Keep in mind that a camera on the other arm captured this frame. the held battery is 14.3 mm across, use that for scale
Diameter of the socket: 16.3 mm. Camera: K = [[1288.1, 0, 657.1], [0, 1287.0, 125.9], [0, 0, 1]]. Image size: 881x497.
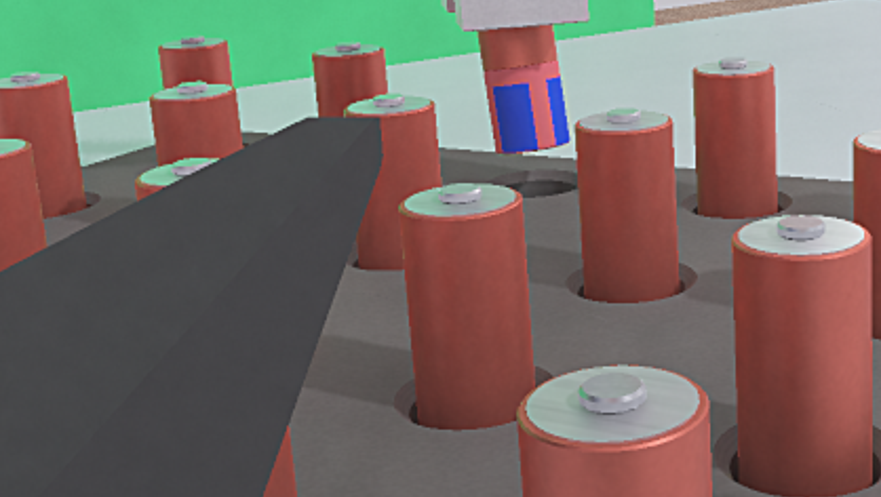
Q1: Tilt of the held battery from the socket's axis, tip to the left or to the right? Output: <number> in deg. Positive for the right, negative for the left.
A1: 5
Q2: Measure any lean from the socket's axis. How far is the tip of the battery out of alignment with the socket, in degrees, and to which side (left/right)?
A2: 5 degrees, right
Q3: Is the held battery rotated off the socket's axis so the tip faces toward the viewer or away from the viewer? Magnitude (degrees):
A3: 8 degrees toward
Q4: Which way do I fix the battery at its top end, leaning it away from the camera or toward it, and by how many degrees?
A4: Toward the camera, 8°
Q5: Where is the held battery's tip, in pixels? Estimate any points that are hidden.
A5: (533, 148)
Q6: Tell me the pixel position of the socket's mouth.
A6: (534, 183)
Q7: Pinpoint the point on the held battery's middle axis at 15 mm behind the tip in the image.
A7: (521, 70)
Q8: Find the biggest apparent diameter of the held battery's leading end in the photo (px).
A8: 75
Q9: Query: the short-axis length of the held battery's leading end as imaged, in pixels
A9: 7
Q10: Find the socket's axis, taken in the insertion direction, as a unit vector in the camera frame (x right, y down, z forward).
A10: [0.04, 0.97, 0.23]
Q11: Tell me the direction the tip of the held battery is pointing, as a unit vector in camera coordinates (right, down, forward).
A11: [0.14, 0.99, 0.09]
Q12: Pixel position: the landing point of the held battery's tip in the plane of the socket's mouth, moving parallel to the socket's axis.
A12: (535, 183)
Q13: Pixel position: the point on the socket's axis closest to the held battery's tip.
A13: (532, 148)
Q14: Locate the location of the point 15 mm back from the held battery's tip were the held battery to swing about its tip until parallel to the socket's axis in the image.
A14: (528, 70)
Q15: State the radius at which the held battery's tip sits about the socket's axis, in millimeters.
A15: 0
